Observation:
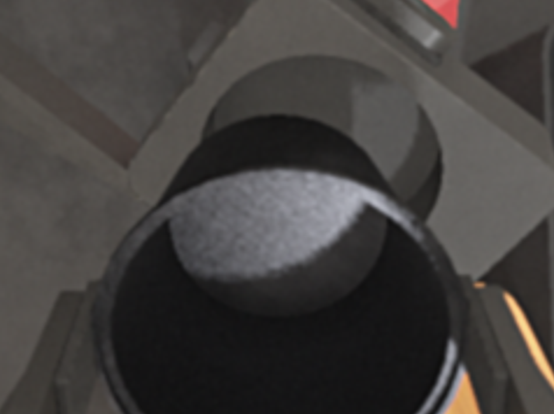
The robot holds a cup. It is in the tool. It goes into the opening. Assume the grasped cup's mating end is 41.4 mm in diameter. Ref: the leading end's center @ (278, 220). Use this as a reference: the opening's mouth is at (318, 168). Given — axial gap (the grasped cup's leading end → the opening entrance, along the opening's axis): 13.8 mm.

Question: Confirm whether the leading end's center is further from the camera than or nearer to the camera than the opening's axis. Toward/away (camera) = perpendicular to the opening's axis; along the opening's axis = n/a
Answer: Further

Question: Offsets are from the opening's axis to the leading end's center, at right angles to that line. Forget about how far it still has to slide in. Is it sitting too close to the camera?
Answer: No

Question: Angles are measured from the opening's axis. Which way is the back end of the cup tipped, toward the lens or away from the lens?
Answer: Toward the lens

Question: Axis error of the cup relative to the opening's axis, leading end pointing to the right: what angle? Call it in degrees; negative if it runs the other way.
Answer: -6
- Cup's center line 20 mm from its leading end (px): (279, 273)
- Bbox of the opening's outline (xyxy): [199, 54, 442, 269]
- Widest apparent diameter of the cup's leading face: 225 px
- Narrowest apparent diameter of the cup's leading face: 203 px
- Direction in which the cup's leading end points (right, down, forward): [0.01, -0.36, 0.93]
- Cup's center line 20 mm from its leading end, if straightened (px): (262, 283)
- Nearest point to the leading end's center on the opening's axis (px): (311, 204)
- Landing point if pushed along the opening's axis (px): (287, 183)
